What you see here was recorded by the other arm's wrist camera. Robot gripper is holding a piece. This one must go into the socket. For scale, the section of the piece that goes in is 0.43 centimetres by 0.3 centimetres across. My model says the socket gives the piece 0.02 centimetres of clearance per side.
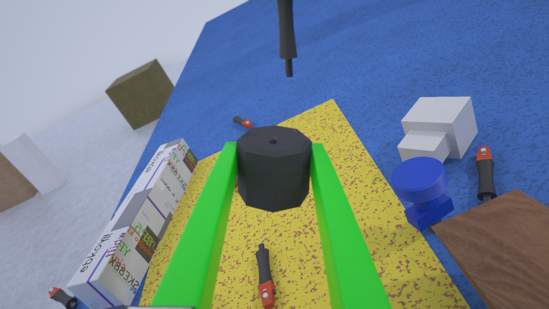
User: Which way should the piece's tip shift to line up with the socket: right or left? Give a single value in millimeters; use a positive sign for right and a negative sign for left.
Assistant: -6.4
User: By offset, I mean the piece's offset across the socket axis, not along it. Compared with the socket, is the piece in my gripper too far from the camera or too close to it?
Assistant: It's too far from the camera.
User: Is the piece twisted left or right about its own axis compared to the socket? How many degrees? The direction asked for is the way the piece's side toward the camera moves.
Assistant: Unclear from this view: probably between 0° and 46° right. I'd look again from closer, or from another side.
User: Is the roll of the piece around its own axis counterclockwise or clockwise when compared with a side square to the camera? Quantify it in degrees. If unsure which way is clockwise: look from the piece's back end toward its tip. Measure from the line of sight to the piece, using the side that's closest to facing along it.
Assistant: Can't tell exactly from this view: probably between 14° clockwise and 33° counterclockwise. I'd look again from closer, or from another side.
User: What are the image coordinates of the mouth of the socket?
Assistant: [273, 141]
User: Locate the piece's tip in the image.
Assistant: [289, 76]
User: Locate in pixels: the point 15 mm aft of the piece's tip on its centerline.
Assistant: [287, 40]
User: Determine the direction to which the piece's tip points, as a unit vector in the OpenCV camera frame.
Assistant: [0.08, 0.92, 0.38]
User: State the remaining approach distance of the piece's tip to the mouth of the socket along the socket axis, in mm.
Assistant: 29.3 mm
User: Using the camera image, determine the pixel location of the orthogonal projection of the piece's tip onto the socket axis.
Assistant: [274, 78]
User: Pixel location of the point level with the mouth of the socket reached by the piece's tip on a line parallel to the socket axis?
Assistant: [287, 139]
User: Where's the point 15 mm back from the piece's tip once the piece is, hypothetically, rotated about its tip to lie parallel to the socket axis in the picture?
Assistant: [290, 40]
